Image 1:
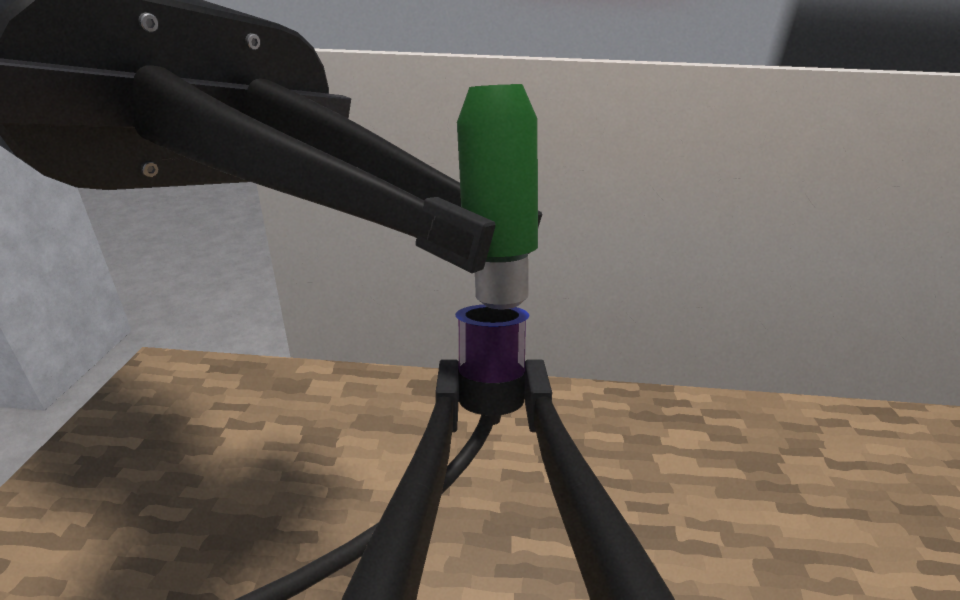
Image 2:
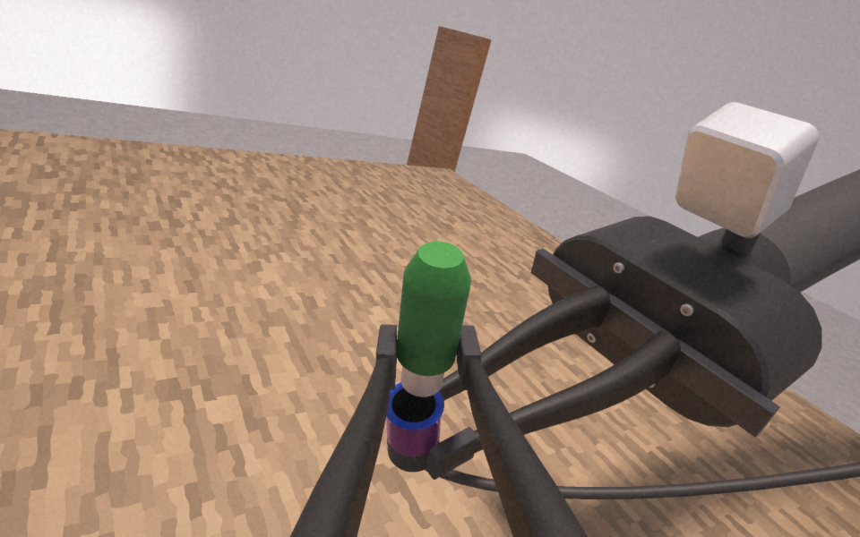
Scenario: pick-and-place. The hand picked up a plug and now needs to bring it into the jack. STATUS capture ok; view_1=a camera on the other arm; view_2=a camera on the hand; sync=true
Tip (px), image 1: (502, 302)
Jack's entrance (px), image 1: (492, 314)
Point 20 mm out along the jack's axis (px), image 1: (492, 236)
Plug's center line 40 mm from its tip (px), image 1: (497, 132)
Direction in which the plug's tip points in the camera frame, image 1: [0.05, 0.94, 0.34]
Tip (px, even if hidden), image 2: (421, 383)
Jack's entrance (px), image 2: (413, 403)
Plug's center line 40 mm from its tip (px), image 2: (436, 283)
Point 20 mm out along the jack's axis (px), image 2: (414, 359)
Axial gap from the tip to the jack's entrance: 4.3 mm
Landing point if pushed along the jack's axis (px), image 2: (420, 392)
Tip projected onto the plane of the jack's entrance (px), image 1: (502, 319)

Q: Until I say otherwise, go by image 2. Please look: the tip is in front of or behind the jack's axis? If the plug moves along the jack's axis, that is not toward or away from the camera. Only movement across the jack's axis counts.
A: Behind

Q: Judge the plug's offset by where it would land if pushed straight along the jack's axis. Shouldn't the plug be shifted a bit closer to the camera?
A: Yes

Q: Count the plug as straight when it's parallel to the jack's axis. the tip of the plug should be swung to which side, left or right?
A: right
